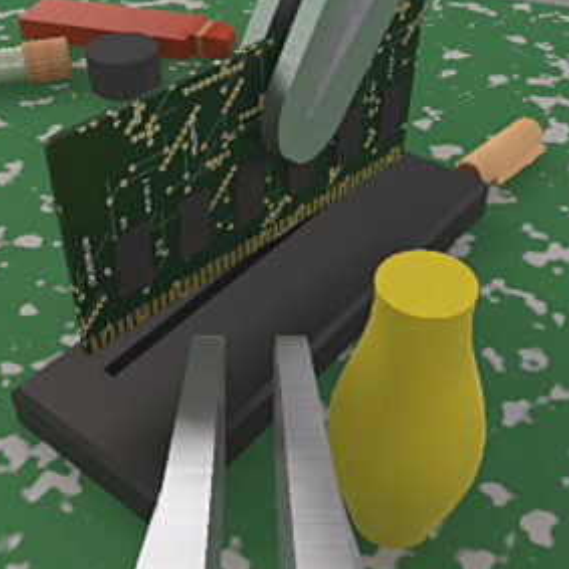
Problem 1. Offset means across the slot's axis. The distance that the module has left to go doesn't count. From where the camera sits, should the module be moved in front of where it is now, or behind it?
behind

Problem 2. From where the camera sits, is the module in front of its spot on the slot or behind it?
in front

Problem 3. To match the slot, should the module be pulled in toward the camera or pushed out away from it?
Pushed out

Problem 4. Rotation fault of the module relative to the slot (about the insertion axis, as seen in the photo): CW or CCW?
CW

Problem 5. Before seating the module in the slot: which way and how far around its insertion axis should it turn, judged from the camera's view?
counterclockwise 6.3°

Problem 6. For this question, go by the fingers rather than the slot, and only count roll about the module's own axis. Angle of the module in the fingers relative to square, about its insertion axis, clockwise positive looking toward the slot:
+6.3°

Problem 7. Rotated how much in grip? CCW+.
-6.3°

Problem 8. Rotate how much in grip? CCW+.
+6.3°

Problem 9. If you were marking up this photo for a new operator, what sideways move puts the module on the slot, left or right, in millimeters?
Left, 1.8 mm

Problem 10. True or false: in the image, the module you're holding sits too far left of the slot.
False

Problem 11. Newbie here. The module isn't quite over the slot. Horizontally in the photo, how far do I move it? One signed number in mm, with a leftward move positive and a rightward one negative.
+1.8 mm
